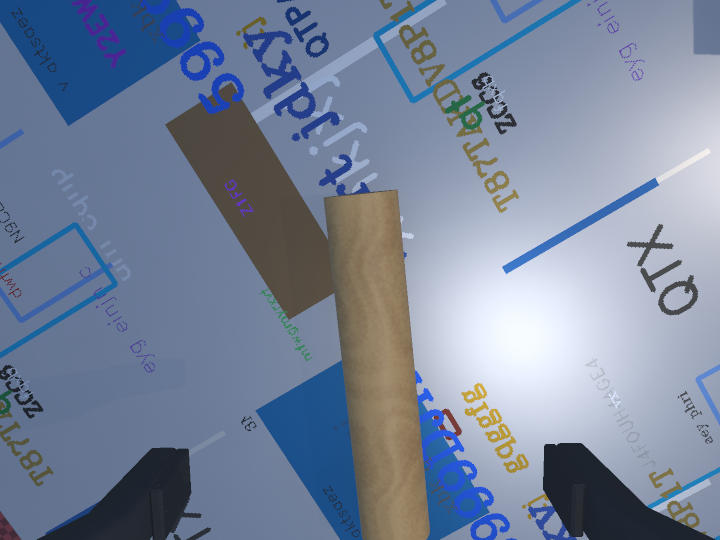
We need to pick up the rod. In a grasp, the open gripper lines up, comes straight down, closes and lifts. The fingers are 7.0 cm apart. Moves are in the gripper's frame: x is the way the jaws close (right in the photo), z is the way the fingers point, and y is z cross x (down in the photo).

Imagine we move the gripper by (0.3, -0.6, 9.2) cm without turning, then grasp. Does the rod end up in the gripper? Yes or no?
No

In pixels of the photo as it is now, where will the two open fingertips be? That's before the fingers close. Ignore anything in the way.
(275, 328) and (473, 325)

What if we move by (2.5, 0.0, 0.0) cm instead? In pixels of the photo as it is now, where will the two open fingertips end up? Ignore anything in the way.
(313, 469) and (666, 464)

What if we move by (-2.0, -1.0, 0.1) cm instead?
(91, 422) and (443, 417)
